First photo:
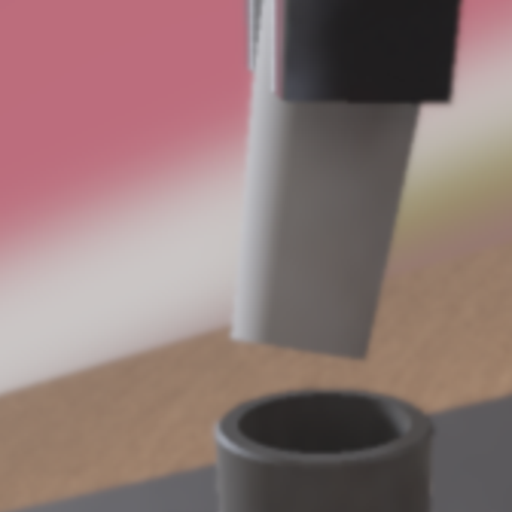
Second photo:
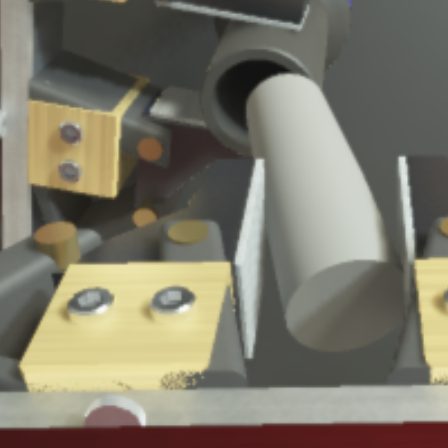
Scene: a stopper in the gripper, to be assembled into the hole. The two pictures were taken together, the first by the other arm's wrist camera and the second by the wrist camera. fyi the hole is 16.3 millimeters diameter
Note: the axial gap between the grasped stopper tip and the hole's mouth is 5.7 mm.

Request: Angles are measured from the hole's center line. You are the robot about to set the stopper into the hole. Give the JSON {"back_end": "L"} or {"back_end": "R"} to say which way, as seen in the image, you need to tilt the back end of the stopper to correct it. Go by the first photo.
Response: {"back_end": "L"}
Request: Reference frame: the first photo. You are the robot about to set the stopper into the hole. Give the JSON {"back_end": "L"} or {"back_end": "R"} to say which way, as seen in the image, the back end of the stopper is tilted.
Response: {"back_end": "R"}
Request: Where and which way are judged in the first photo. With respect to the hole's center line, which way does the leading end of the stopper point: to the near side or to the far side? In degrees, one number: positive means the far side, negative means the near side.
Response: -16
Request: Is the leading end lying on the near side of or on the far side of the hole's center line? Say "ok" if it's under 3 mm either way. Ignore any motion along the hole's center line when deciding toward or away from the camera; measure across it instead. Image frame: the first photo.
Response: Far side
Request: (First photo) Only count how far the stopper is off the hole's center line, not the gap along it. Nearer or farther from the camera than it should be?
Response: farther
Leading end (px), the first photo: [299, 349]
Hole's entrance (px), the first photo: [324, 421]
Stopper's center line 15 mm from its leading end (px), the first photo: [324, 185]
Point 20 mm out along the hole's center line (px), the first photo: [320, 200]
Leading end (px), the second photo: [285, 108]
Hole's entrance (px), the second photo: [259, 104]
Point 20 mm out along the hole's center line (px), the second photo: [246, 154]
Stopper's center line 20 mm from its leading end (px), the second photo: [309, 184]
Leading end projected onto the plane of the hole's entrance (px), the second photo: [287, 95]
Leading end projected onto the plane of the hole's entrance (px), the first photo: [300, 406]
